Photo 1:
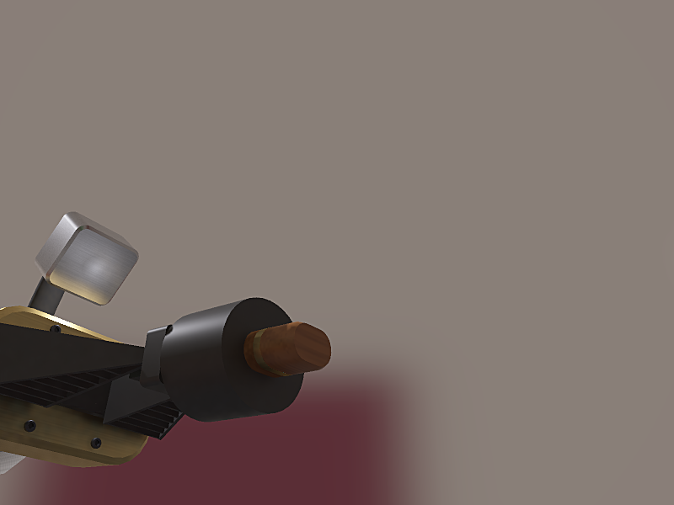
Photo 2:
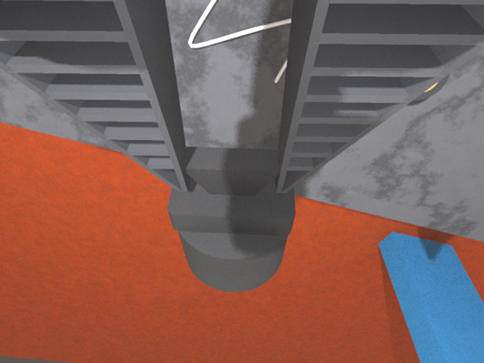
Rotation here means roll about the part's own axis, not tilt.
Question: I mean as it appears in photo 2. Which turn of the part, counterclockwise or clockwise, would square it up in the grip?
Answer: Counterclockwise
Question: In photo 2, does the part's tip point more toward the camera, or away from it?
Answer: Away
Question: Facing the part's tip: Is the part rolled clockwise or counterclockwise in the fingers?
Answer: Counterclockwise
